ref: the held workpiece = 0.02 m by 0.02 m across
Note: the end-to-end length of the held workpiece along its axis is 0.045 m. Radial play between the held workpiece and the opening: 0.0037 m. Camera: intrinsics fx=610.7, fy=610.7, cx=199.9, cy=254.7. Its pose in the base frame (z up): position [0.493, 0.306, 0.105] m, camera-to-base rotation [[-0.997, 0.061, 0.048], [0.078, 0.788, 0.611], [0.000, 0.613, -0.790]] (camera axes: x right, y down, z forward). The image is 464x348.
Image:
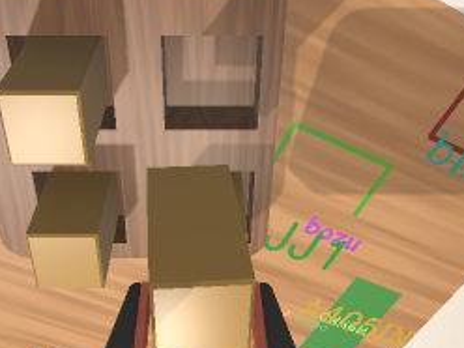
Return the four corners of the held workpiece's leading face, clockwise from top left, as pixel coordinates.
[149, 168], [224, 166], [223, 227], [153, 230]
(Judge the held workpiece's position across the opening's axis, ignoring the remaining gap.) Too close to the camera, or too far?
Too far.
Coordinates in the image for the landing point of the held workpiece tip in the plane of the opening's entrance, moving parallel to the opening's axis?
[189, 137]
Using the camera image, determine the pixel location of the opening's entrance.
[211, 84]
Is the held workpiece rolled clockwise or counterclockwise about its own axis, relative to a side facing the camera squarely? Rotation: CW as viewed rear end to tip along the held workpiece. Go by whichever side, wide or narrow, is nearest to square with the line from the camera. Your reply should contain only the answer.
Clockwise
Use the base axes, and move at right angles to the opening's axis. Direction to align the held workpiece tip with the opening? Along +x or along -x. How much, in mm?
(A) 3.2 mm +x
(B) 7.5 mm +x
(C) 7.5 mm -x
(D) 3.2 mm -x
C
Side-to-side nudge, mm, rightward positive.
6.3 mm
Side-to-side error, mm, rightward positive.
-6.3 mm
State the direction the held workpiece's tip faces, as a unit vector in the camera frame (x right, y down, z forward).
[-0.08, -0.60, 0.79]
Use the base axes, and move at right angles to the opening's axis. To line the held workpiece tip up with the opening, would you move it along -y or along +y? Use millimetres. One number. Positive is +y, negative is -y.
-15.8
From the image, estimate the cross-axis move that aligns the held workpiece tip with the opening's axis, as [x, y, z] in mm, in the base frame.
[-7.5, -15.8, 0.0]
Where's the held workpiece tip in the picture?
[188, 199]
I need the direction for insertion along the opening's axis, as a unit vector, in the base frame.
[0.00, 0.00, -1.00]
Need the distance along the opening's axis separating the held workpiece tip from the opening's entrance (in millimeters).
34.0
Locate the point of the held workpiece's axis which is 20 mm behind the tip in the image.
[193, 246]
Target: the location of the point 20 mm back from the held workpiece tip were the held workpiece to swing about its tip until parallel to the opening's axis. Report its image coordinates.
[186, 246]
